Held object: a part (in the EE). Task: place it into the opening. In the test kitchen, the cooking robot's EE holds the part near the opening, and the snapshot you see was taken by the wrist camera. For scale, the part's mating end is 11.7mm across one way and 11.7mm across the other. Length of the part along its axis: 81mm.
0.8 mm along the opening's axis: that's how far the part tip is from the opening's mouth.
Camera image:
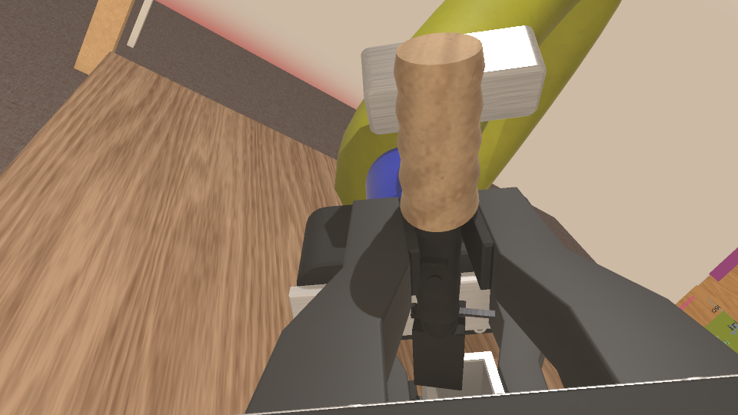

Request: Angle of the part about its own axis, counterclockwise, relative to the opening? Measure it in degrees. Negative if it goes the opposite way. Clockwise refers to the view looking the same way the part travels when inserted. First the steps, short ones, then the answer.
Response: Across its tip, its midline runs from (418, 367) to (461, 372)
Matched to the opening, that would run from (418, 371) to (461, 368)
So it's rolled about 14° clockwise
Answer: -14
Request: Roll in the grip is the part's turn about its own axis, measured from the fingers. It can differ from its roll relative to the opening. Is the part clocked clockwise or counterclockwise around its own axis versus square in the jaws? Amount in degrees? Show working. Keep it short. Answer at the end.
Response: Across its tip, its midline runs from (418, 367) to (461, 372)
Square in the fingers, that would run from (418, 371) to (461, 368)
So it's rolled about 14° clockwise
Answer: 14° clockwise
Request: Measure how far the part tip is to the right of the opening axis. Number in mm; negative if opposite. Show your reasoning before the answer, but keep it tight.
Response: Tip at (439, 369), opening at (463, 382)
Gap along the axis ≈ 0.8 mm
Pushed straight in, it lands at (439, 372)
Its miss has a component of 23.3 px left
Scale that way ≈ 4.01 px/mm
Offset = 23.3 / 4.01 = 5.8 mm
Answer: -5.8
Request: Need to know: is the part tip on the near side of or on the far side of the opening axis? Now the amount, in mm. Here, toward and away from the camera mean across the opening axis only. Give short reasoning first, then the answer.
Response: Tip at (439, 369), opening at (463, 382)
Gap along the axis ≈ 0.8 mm
Pushed straight in, it lands at (439, 372)
Its miss has a component of 9.1 px to the far side
Scale that way ≈ 3.2 px/mm
Offset = 9.1 / 3.2 = 2.8 mm
Answer: 2.8 mm to the far side
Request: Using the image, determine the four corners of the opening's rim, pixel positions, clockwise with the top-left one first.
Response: (432, 364), (483, 359), (496, 403), (440, 407)
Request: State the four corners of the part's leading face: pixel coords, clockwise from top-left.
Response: (421, 351), (463, 355), (460, 390), (415, 384)
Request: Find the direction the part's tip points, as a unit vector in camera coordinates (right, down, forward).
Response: [0.08, 0.85, 0.52]
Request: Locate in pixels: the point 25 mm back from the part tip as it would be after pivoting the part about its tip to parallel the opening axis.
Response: (439, 295)
